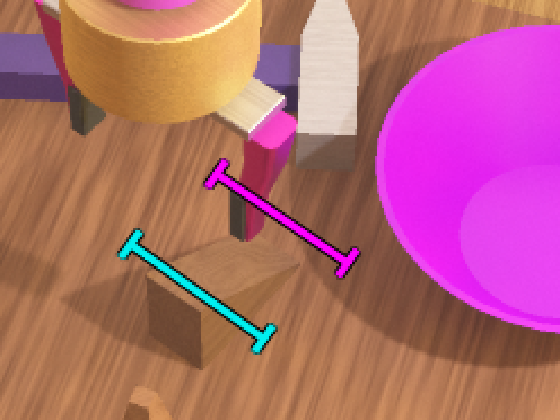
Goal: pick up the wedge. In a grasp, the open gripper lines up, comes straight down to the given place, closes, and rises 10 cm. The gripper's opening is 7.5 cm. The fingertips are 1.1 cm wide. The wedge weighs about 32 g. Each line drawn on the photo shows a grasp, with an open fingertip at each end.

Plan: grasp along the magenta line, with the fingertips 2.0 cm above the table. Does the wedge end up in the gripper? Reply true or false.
false
